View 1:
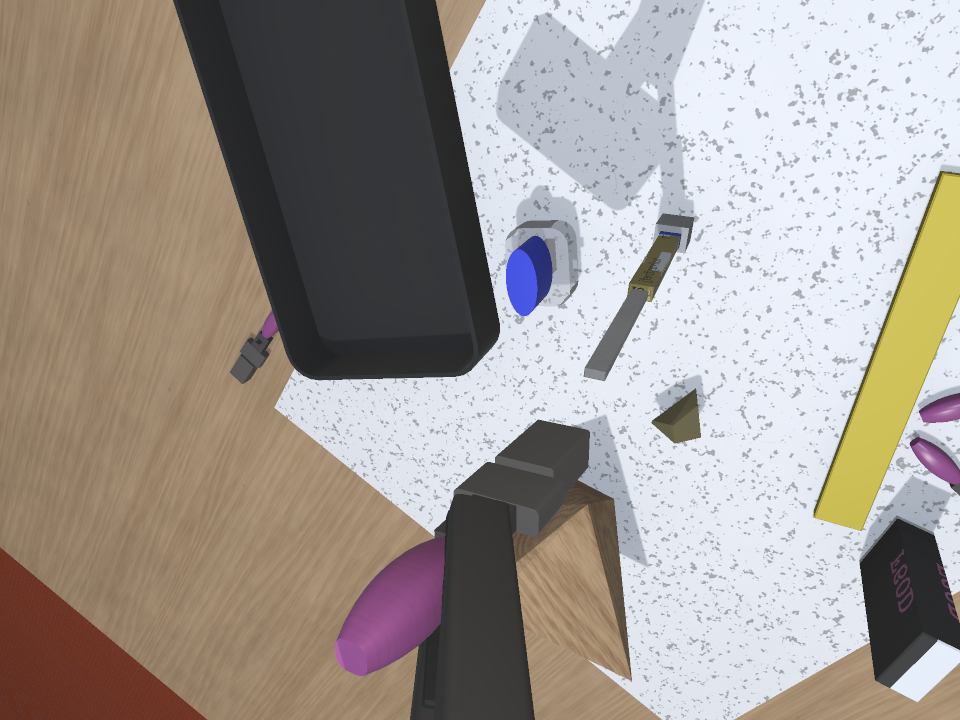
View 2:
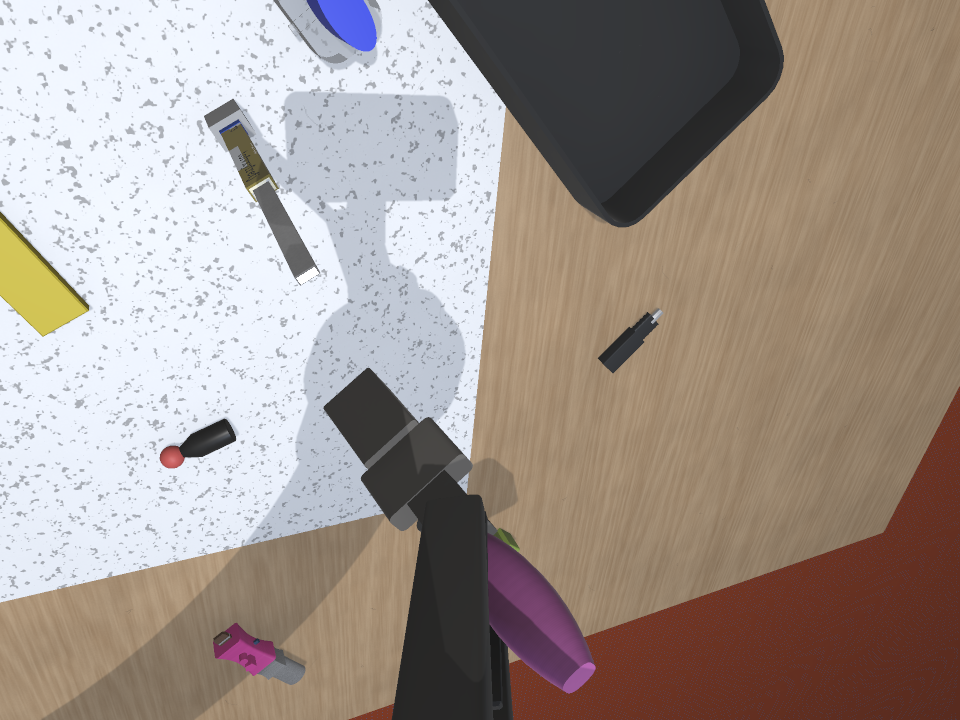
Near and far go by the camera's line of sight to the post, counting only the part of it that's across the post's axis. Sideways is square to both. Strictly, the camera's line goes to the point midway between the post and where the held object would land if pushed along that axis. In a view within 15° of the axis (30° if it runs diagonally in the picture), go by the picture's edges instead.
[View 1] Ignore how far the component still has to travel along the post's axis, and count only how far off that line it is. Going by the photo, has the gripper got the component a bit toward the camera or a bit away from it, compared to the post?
A bit toward the camera, 7 mm.
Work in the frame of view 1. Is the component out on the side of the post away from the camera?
No
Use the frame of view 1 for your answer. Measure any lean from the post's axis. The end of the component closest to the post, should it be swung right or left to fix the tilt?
It should be swung left.
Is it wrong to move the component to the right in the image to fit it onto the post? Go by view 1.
Yes
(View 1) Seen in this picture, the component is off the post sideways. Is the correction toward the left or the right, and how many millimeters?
Toward the left, 1 mm
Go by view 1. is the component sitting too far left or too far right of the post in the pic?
too far right
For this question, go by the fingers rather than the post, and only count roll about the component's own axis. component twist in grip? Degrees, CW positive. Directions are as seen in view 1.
-21°
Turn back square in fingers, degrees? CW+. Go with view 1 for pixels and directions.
+21°
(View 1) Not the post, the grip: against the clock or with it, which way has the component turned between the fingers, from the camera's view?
against
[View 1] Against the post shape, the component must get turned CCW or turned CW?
CW
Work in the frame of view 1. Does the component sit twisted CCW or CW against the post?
It sits twisted 6° CCW.
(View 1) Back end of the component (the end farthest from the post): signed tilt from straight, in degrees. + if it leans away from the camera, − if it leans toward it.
-3°
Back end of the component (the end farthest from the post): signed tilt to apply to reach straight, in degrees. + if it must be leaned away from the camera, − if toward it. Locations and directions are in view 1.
3°
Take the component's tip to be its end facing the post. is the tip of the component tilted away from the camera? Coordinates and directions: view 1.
yes
